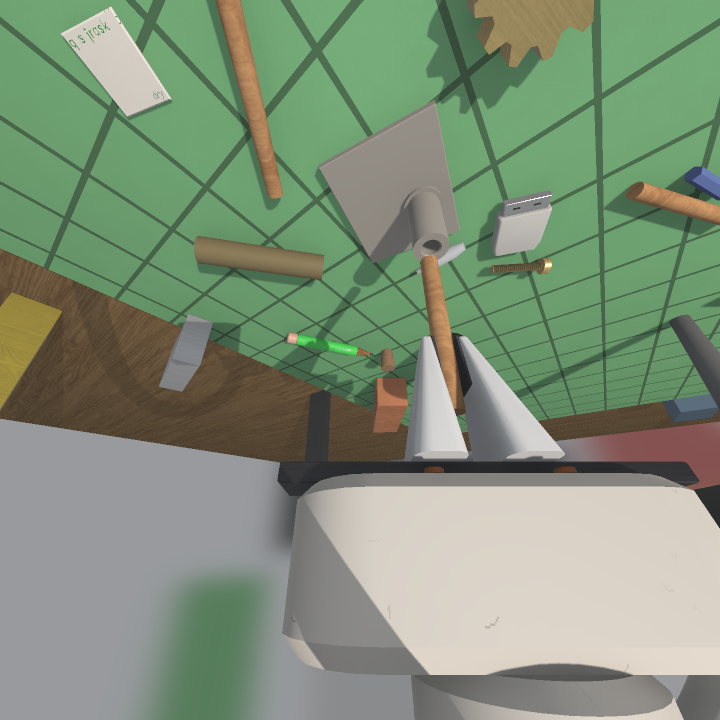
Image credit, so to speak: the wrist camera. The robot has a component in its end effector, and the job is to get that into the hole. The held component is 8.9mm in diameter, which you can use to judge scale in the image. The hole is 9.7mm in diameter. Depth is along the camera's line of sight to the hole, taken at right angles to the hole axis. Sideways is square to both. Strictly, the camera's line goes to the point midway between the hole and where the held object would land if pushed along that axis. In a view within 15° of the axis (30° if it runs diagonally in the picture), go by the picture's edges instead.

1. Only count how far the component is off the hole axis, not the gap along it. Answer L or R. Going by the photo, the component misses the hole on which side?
L
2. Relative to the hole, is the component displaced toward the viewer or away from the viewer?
Away from the viewer
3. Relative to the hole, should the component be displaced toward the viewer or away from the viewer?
Toward the viewer
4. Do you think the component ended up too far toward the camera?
No
